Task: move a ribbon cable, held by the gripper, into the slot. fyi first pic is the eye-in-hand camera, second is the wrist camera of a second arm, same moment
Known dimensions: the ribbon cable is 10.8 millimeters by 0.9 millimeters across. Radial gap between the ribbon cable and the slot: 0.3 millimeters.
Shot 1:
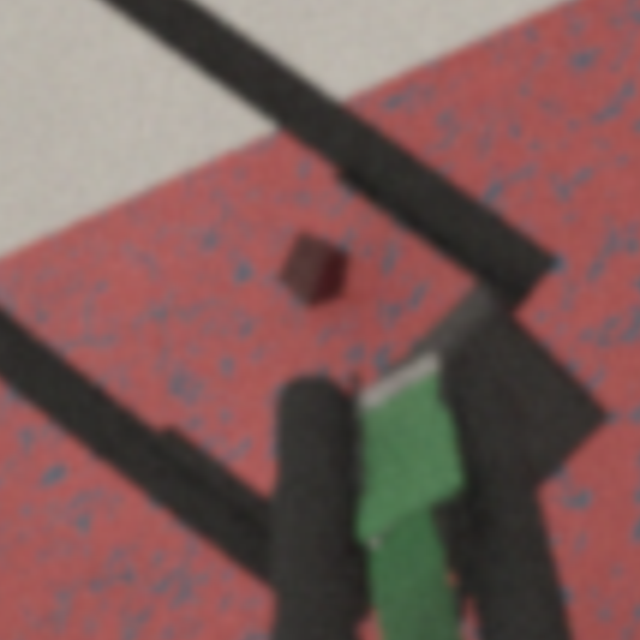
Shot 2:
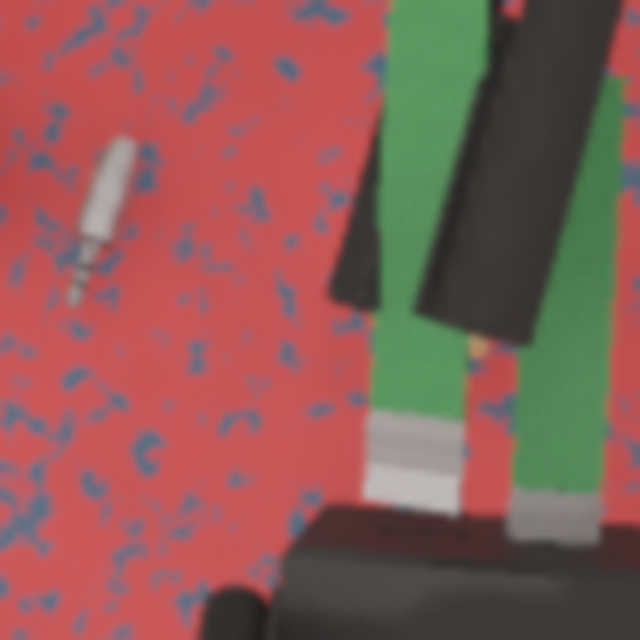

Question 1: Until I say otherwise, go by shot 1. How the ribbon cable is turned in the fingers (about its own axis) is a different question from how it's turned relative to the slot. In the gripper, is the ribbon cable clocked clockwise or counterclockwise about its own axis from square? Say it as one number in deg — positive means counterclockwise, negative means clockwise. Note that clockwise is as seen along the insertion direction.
31
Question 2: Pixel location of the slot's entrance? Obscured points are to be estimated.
(478, 433)
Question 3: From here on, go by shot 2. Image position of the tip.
(412, 504)
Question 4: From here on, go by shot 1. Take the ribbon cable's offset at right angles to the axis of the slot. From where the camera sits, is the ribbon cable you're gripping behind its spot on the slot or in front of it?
In front
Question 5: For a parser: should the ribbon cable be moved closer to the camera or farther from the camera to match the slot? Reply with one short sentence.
It should be moved farther from the camera.
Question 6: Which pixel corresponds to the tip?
(400, 375)
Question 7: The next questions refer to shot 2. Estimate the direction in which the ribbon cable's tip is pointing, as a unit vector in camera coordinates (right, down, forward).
[-0.05, 0.98, 0.21]
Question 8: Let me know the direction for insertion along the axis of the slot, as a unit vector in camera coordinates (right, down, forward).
[-0.05, 0.99, 0.16]
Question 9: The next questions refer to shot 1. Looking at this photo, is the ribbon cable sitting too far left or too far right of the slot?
It's sitting too far left.
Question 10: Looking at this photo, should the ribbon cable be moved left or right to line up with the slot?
It should be moved right.
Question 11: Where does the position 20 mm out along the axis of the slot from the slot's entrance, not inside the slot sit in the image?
(496, 479)
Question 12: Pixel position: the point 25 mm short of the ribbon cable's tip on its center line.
(404, 423)
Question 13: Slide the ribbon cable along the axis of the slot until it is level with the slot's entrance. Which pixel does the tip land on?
(396, 363)
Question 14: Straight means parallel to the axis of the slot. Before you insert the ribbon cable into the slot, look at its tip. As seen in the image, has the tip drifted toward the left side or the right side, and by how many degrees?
The right side, 2 degrees
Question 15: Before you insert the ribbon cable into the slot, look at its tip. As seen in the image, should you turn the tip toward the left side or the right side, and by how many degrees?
The left side, 2 degrees
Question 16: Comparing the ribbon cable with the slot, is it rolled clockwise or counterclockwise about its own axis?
clockwise
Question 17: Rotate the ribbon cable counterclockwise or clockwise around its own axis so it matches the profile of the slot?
counterclockwise
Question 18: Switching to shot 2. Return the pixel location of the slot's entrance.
(419, 530)
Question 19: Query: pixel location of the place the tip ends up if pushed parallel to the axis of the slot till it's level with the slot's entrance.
(409, 564)
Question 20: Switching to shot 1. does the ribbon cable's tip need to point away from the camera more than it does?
no
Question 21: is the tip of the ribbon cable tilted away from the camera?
yes
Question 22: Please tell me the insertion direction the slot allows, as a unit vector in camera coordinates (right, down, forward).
[-0.02, -0.13, 0.99]
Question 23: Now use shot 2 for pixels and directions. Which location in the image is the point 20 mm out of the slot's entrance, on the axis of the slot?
(427, 364)
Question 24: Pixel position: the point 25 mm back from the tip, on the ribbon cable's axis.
(424, 274)
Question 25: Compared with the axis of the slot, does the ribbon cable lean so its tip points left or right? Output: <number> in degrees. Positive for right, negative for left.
0
